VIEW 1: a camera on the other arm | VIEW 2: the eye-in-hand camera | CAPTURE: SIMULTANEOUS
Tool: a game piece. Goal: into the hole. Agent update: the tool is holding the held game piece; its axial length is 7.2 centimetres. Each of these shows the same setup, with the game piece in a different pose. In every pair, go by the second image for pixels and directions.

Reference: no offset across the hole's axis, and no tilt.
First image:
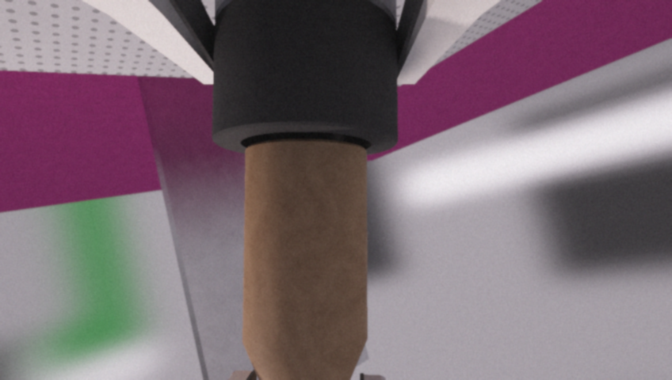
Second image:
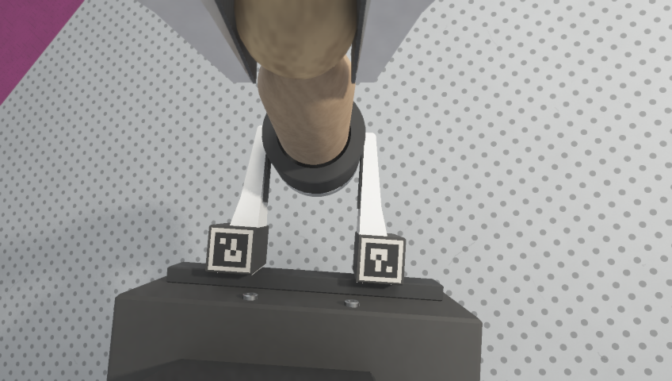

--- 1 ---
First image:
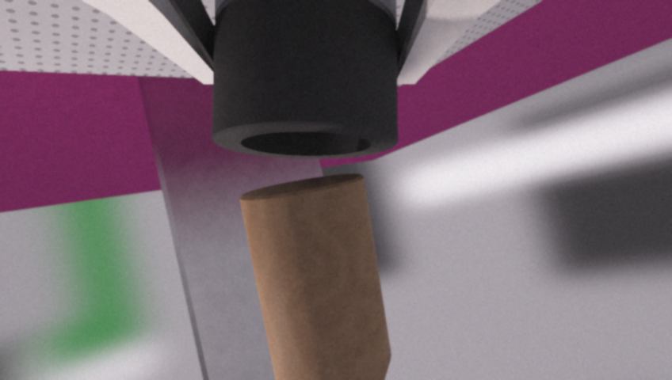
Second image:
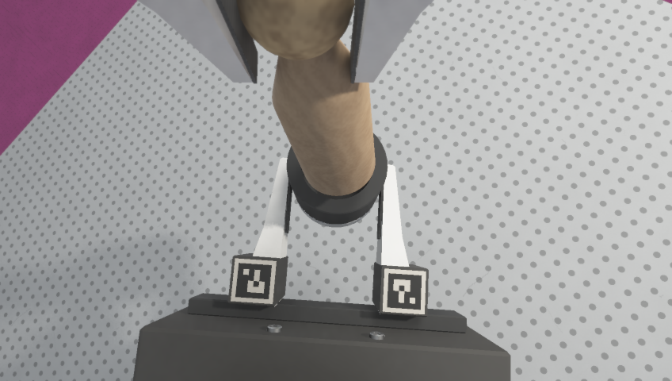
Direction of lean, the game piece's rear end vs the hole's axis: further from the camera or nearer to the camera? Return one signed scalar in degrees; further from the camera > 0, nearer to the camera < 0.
+11

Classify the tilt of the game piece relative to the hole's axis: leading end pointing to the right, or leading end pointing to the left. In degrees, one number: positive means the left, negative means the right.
-9

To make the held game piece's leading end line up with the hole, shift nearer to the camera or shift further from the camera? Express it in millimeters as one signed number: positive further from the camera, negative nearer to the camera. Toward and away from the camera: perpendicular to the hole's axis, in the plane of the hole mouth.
+2.6
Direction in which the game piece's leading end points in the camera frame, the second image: [0.14, 0.43, 0.89]

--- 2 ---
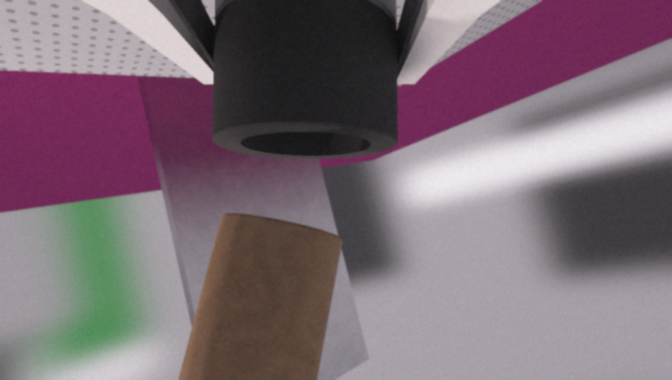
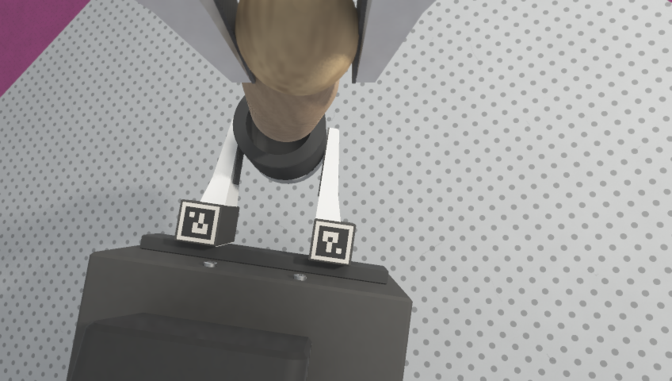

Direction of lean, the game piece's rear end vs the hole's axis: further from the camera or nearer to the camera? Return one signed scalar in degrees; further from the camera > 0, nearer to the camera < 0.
-14

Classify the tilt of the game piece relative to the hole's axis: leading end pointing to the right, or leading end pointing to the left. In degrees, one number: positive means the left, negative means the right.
+5

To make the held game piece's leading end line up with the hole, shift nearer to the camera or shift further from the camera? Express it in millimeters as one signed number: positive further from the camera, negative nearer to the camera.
+2.2
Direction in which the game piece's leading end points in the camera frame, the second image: [-0.17, -0.01, 0.98]
